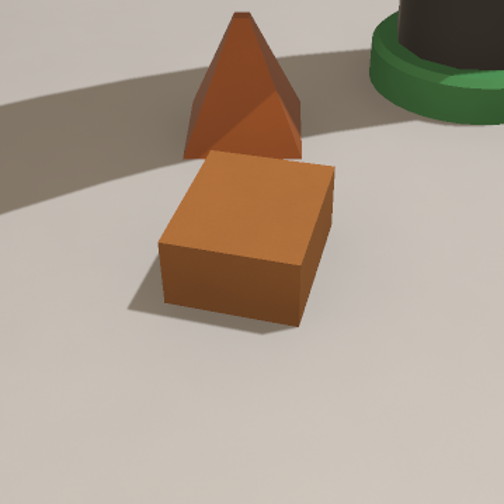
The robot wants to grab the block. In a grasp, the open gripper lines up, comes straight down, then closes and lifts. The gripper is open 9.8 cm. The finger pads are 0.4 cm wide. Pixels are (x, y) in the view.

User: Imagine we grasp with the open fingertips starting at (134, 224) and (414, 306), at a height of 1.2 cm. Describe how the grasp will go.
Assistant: It's held firmly, and lifts cleanly.
